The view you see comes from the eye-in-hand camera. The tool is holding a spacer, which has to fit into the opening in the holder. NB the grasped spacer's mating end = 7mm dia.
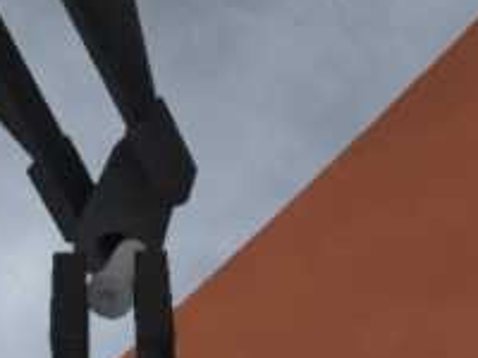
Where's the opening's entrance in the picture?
[115, 249]
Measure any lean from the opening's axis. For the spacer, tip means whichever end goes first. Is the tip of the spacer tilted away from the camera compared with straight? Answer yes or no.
yes
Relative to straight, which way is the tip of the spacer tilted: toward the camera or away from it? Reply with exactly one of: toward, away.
away
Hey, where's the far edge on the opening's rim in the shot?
[111, 264]
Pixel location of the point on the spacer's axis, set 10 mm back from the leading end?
[120, 276]
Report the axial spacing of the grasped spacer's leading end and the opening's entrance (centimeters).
0.1 cm
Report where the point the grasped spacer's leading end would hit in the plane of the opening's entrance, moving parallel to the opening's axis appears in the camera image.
[133, 252]
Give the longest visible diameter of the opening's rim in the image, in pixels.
37 px
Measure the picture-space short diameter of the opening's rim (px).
30 px
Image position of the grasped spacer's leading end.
[132, 255]
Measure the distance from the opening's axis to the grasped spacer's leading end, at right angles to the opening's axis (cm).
0.4 cm
